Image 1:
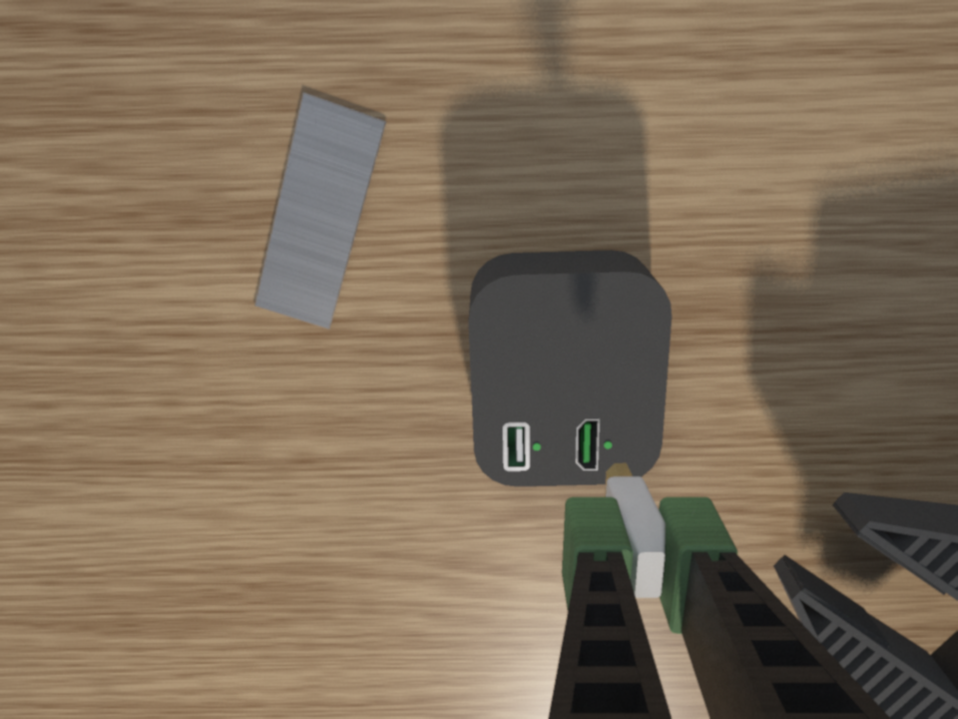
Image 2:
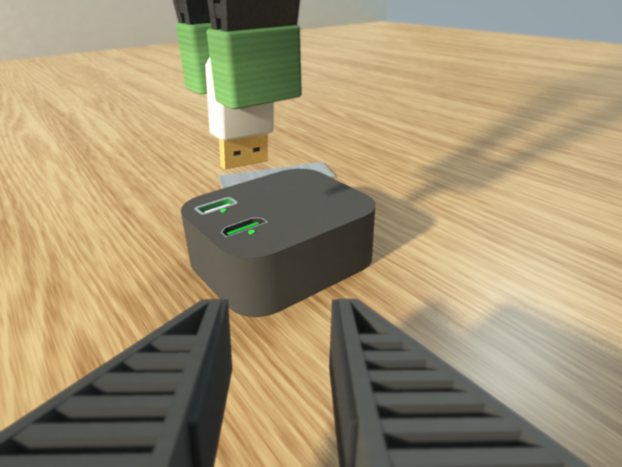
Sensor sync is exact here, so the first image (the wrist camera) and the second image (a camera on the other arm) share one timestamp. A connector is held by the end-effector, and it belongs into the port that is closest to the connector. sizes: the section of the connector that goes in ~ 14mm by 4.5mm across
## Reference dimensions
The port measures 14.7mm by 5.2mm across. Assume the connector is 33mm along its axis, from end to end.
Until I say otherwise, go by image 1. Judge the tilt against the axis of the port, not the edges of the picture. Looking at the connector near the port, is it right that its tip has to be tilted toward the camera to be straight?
Yes
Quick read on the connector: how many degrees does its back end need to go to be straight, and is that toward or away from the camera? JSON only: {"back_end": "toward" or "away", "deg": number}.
{"back_end": "away", "deg": 3}
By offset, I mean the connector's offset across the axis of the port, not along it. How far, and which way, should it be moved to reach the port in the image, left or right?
3.4 mm left
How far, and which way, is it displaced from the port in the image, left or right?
3.4 mm right
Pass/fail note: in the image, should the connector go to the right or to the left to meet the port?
To the left
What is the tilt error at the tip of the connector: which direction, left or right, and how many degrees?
Left, 3°
